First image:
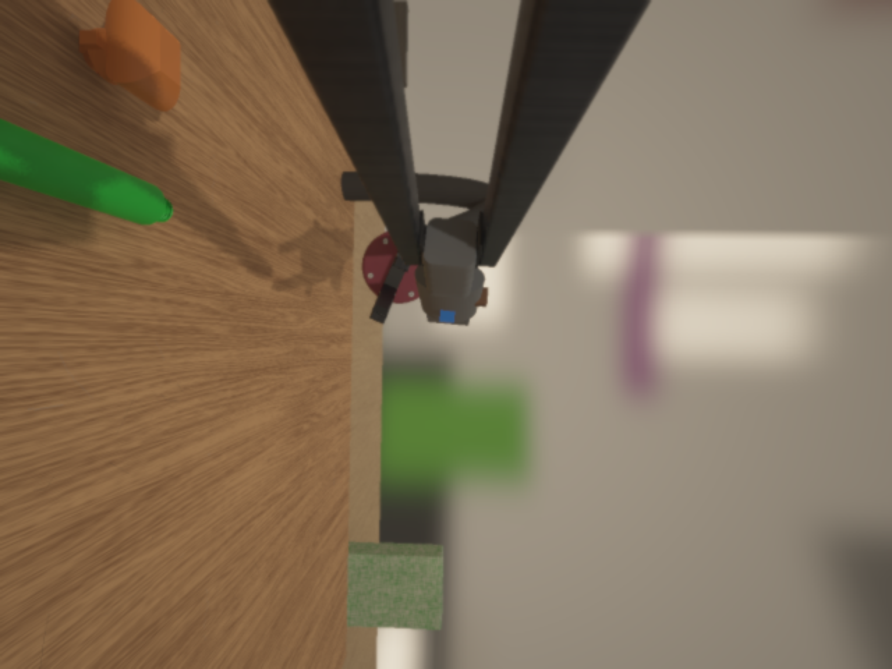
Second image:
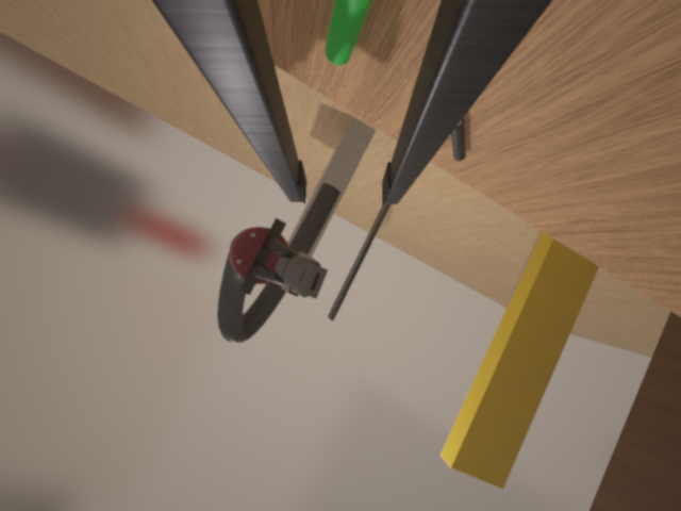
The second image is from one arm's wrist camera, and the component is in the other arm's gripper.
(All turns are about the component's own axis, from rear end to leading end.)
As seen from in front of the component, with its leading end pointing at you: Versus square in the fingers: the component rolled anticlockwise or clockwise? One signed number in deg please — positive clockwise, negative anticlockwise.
-4
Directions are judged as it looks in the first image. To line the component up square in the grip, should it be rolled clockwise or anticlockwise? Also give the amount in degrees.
4° anticlockwise
